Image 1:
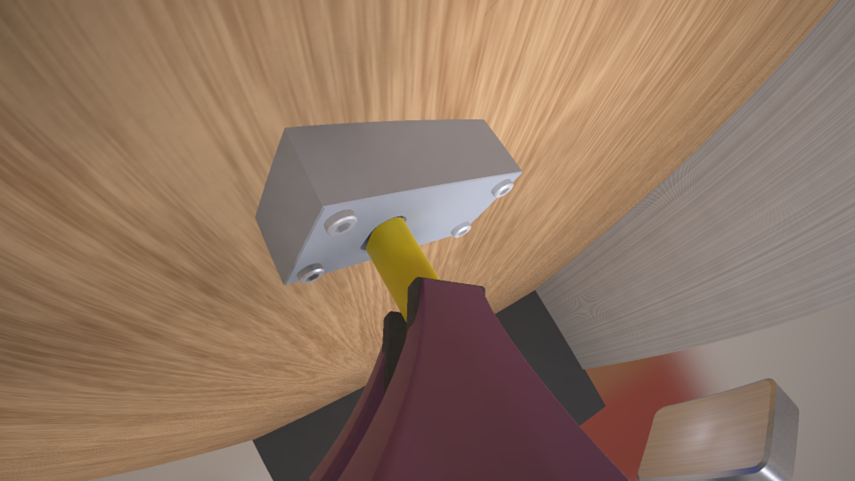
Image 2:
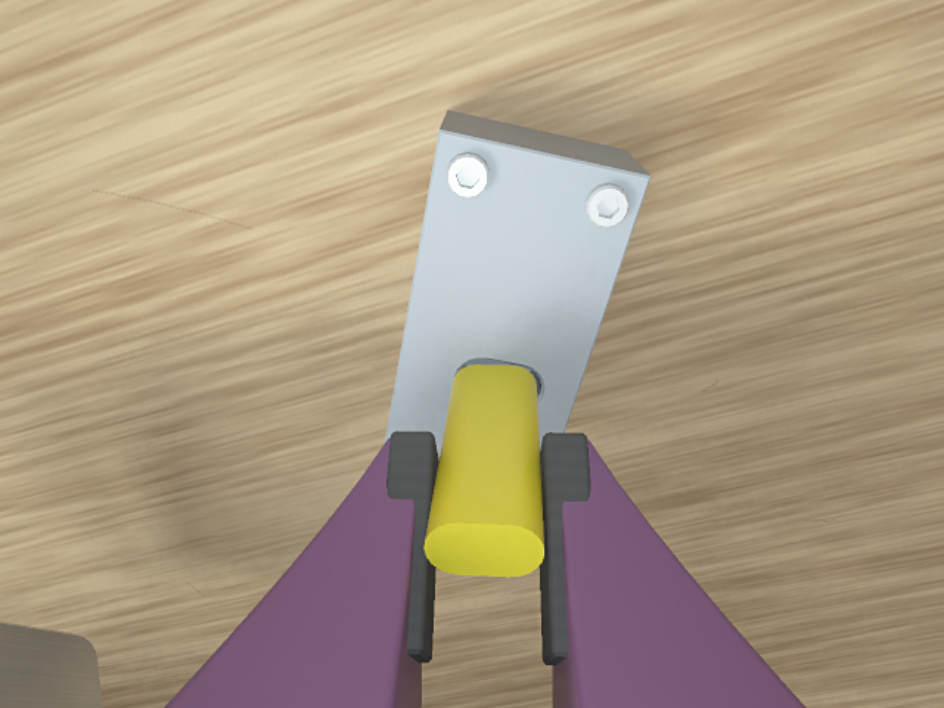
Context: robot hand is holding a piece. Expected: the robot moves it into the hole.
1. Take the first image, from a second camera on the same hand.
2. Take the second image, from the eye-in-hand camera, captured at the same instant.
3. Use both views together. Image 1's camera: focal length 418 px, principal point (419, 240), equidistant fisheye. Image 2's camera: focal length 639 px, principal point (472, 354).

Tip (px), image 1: (384, 235)
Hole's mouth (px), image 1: (382, 235)
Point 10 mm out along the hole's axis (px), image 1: (401, 269)
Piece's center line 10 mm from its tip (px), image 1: (403, 269)
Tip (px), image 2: (494, 386)
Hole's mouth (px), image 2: (499, 386)
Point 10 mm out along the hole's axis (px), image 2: (499, 417)
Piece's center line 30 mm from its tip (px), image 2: (487, 500)
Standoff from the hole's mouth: 0.4 mm
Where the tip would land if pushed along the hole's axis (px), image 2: (494, 385)
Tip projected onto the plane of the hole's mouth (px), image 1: (383, 233)
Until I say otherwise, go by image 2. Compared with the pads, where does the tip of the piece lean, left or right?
Right
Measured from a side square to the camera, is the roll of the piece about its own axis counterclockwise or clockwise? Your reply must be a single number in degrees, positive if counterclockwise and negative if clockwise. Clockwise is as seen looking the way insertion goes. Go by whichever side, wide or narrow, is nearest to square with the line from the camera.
2.6
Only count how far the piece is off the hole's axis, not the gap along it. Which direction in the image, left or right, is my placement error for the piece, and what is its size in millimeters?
Left, 0.8 mm
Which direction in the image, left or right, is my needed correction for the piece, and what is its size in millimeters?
Right, 0.8 mm
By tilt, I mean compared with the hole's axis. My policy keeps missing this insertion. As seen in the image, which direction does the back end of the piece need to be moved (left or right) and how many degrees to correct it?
Right, 2.2 degrees
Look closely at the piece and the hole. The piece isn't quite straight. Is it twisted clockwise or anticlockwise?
anticlockwise
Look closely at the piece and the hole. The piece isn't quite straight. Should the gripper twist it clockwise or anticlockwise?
clockwise
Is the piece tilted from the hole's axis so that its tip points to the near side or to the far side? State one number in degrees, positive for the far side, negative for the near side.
-0.4
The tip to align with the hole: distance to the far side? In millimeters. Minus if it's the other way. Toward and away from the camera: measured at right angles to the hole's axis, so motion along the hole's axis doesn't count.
0.1
